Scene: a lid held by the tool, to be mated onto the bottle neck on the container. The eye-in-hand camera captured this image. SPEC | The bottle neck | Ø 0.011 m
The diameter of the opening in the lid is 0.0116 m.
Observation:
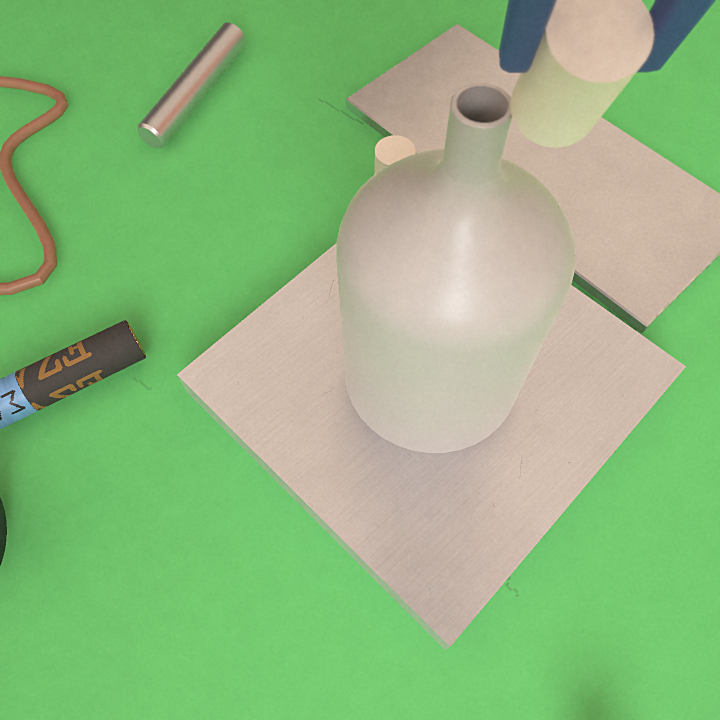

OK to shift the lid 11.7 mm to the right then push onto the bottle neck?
Not yet. That move goes the wrong way. Tilt the lid's tail end 7° to the left and 20° further from the camera, pivoting on its leading end. Shift the lid 11.7 mm to the left. Then push it straight on.
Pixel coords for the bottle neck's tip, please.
[482, 104]
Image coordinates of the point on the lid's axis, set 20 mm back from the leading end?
[596, 37]
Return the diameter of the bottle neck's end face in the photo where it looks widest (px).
64 px
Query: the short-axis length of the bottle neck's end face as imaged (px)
45 px
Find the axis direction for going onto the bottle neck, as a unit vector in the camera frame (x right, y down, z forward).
[0.01, 0.46, 0.89]
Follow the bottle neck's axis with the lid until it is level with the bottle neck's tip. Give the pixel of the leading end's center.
[549, 118]
